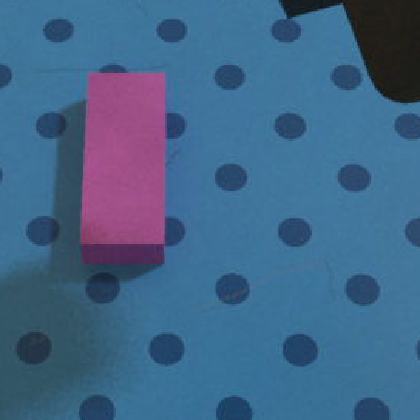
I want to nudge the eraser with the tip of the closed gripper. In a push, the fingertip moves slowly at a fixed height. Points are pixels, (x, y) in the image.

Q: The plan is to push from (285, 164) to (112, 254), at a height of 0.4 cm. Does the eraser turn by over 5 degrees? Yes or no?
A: Yes
